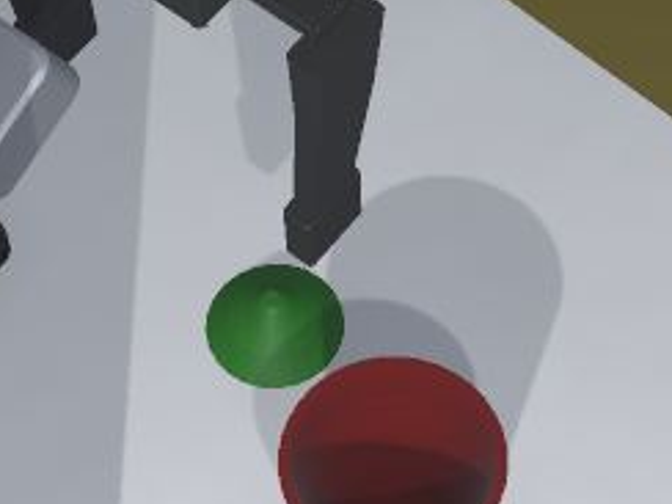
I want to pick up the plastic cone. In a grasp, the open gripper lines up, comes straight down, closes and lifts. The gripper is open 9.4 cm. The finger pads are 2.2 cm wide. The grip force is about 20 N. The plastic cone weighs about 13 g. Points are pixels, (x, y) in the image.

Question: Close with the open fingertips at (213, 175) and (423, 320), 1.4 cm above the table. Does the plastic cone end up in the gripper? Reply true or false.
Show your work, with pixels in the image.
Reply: Way in: clear.
Between the pads: nothing. They close 0.7 cm short of it.
Answer: false
